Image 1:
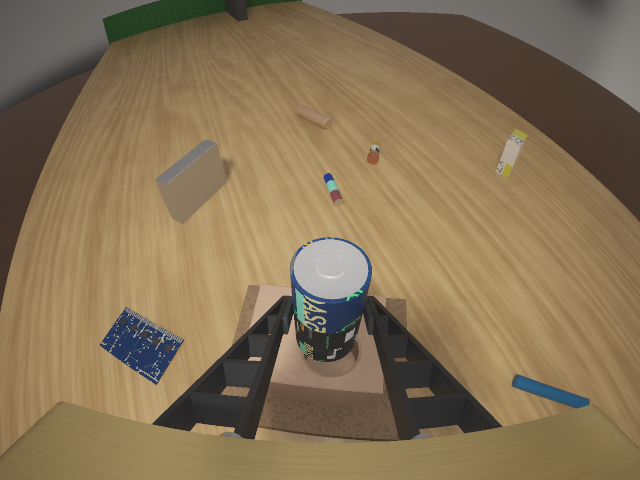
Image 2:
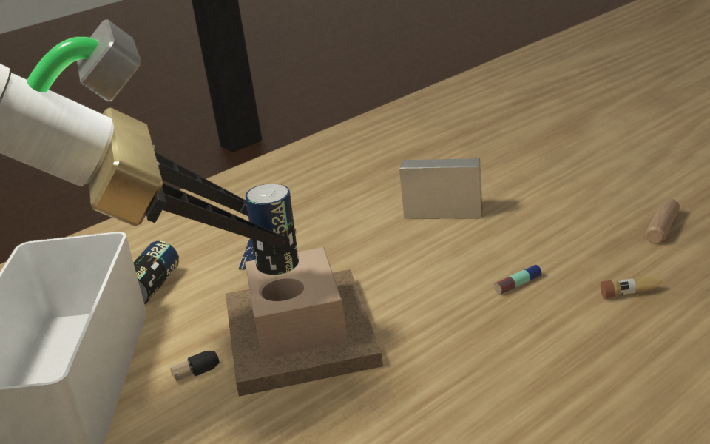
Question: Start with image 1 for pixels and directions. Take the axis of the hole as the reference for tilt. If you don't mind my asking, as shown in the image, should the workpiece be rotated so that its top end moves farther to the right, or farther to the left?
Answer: Its top end should move 2° farther to the left.
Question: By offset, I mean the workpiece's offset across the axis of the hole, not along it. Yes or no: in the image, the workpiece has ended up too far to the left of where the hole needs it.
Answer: Yes
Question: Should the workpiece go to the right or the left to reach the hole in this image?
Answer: The right
